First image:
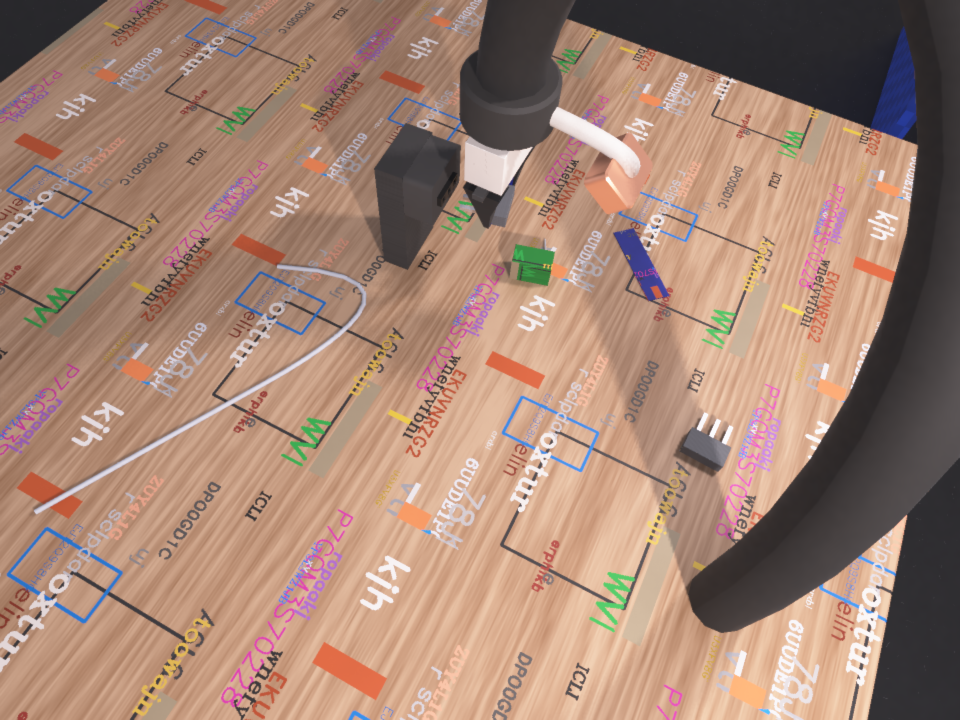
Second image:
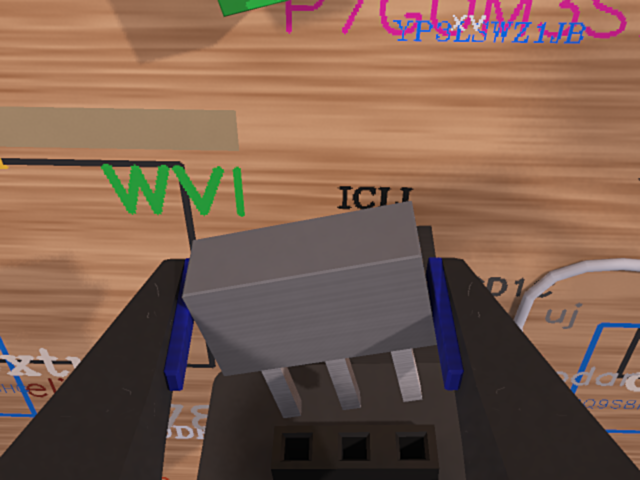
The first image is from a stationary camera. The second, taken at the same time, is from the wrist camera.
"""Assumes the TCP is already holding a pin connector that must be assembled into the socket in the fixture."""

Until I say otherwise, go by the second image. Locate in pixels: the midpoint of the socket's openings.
(354, 446)
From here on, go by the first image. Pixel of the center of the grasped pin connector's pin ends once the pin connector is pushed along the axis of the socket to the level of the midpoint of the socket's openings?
(449, 191)
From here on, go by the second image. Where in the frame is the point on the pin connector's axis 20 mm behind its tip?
(329, 337)
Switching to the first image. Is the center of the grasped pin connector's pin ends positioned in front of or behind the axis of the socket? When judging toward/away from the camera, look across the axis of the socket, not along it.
behind
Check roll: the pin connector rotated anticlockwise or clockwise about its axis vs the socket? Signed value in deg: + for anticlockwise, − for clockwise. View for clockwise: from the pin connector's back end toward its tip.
2
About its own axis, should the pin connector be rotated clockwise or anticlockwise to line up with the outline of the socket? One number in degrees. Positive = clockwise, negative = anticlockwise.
2
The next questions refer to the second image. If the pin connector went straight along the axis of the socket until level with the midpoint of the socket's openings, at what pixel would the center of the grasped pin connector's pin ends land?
(353, 437)
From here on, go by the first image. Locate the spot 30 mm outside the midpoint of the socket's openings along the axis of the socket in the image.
(480, 201)
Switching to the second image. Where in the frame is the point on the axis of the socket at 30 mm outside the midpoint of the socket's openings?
(349, 356)
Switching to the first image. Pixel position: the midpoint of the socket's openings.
(449, 190)
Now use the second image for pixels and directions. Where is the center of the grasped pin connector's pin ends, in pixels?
(351, 401)
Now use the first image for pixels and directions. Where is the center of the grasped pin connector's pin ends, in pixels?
(463, 196)
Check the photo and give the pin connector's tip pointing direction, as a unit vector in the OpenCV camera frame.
[-0.97, -0.23, 0.08]
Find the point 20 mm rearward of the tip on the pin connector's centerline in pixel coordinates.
(485, 201)
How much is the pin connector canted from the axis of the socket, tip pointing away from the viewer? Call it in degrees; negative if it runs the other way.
-6
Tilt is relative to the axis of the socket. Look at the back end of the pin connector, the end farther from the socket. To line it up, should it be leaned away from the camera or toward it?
Toward it
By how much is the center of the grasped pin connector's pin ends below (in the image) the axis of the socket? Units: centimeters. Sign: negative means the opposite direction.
0.12
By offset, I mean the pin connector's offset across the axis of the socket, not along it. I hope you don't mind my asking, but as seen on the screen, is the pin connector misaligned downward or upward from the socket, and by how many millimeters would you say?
Downward, 1.2 mm
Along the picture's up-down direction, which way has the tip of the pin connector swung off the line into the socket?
Downward
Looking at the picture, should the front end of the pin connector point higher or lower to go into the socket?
higher
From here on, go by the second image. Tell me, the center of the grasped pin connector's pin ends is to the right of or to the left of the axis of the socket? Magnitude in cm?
left, 0.01 cm
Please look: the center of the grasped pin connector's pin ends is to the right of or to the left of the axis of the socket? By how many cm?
left, 0.01 cm
